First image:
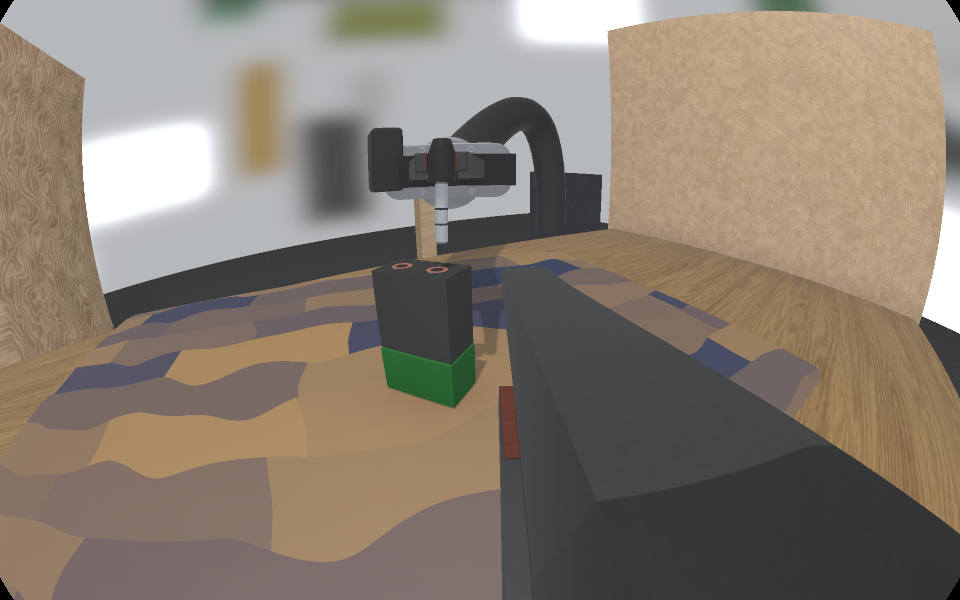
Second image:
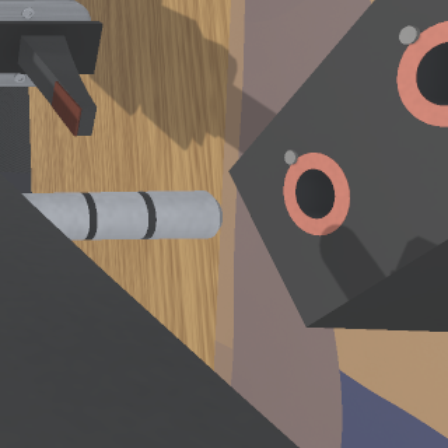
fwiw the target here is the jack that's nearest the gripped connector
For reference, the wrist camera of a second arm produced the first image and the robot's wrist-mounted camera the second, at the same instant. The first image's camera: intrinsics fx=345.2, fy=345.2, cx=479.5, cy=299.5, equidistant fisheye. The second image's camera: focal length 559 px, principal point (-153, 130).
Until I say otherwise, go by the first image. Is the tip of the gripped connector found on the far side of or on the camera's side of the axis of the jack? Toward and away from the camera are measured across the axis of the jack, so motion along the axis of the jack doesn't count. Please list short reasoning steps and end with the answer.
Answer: The first image: tip at (441, 242), jack at (437, 269)
The second image: tip at (212, 214), jack at (314, 193)
Let g be the gap along the axis, d the offset away from the first image's camera, and s the offset to the right in the first image
s ≈ 2.9 mm
In the first image it looks 13.1 mm out along the axis: 0.96 g + 0.27 d = 13.1
In the second image it looks 10.7 mm out along the axis: 0.79 g - 0.56 d + 0.24 s = 10.7
Solving: g = 13.4 mm, d = 1.0 mm
Answer: Far side

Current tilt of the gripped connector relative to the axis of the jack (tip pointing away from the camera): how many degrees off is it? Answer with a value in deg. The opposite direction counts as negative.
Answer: -1

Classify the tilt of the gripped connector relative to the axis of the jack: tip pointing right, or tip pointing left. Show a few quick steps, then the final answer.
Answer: Tip at (441, 242)
50 mm back along its center line: (441, 141)
If it were straight, that would be at (437, 141)
The difference has a component of 4.0 px right
At about 2.12 px/mm, that's 4.0 / 2.12 = 1.9 mm
Its rear end leans asin(1.9 / 50) = 2° that way, so its tip points left
Answer: Left
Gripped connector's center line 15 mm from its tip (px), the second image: (99, 215)
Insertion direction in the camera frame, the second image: [1.00, 0.02, -0.03]
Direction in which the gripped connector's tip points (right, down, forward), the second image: [1.00, -0.02, -0.03]
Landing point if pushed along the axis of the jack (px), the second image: (314, 216)
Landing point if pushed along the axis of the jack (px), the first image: (442, 268)

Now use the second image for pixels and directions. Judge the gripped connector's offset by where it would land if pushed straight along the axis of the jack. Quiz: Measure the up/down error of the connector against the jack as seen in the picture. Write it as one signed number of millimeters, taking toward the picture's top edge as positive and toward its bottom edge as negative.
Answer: -3.1 mm
